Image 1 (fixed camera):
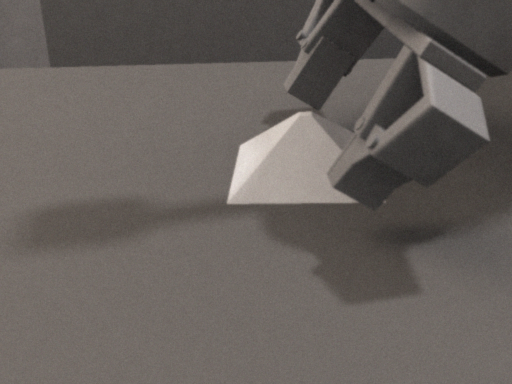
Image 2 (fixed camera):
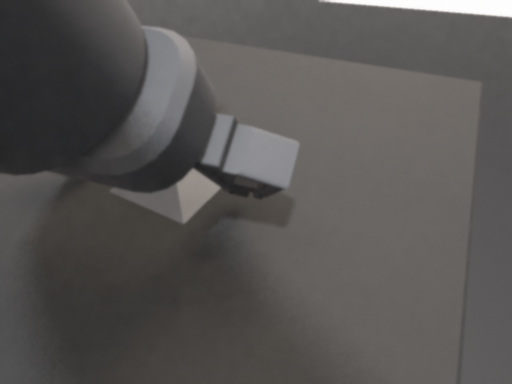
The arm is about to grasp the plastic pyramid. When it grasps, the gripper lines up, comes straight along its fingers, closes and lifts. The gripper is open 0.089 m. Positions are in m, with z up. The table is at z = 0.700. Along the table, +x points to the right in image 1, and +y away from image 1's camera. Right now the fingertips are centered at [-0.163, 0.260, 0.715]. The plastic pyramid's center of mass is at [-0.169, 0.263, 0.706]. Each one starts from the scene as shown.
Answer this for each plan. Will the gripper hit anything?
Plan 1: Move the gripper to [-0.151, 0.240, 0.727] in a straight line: No.
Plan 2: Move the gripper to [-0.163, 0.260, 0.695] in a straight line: Yes.
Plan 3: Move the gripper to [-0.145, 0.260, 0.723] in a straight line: No.
